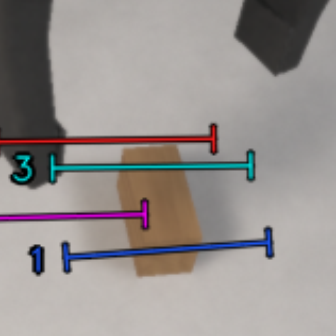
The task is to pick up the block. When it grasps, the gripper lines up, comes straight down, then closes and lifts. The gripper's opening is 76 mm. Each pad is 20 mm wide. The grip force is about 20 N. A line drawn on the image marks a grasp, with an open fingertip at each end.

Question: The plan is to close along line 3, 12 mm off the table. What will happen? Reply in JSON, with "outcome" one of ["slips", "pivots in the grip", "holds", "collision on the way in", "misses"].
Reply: {"outcome": "holds"}
